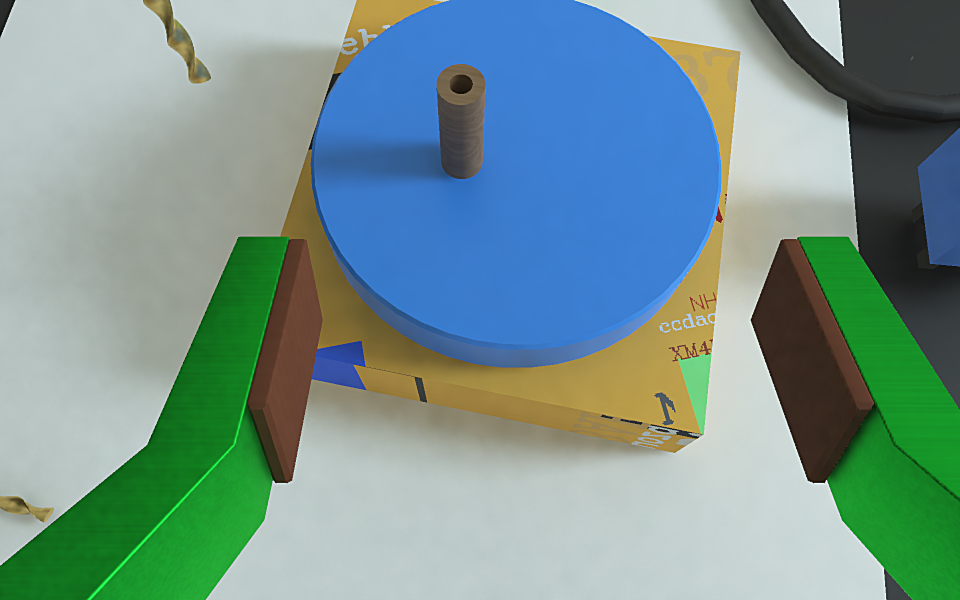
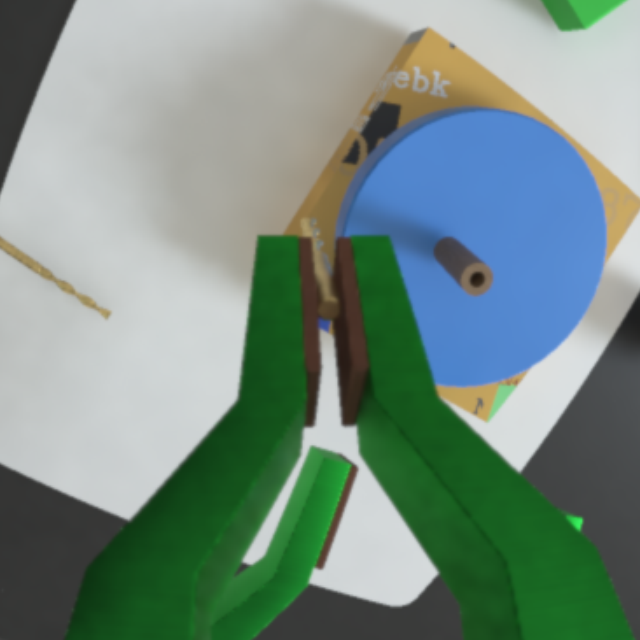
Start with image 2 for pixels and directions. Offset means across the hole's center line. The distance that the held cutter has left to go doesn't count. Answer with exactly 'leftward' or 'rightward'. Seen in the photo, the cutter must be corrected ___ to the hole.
rightward

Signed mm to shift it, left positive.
-41.1 mm

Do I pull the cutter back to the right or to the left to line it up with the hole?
right

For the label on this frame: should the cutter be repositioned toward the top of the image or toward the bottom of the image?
Bottom

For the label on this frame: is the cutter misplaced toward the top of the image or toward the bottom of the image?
Top
